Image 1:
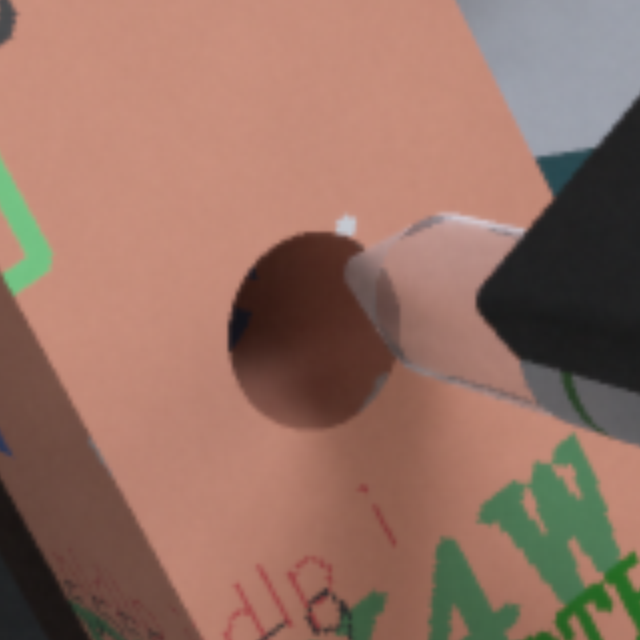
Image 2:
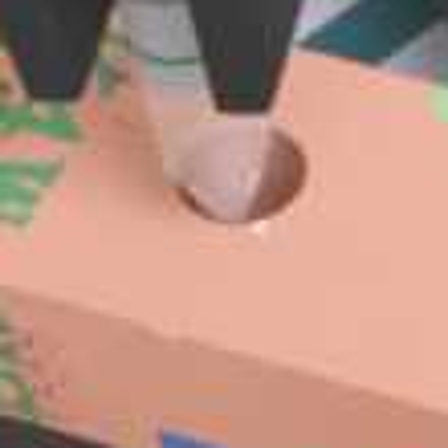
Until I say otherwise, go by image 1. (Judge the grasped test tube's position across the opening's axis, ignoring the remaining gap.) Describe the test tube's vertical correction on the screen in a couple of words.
Move it down
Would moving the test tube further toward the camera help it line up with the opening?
Yes
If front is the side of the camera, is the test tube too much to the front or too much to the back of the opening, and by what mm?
Too much to the back, 1.8 mm.
